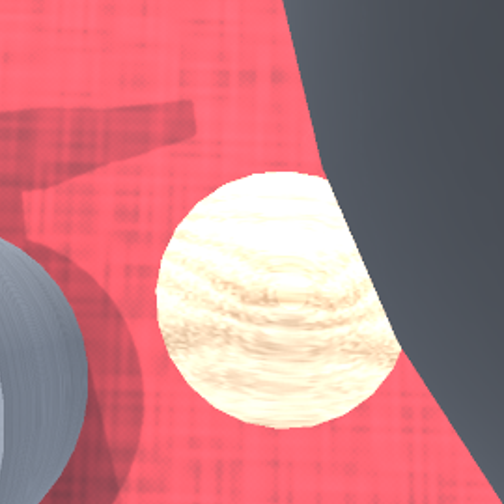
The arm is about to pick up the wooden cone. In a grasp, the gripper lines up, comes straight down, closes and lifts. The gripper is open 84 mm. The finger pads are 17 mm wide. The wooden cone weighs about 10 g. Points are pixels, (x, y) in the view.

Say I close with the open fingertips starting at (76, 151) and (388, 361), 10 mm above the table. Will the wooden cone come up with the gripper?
No.
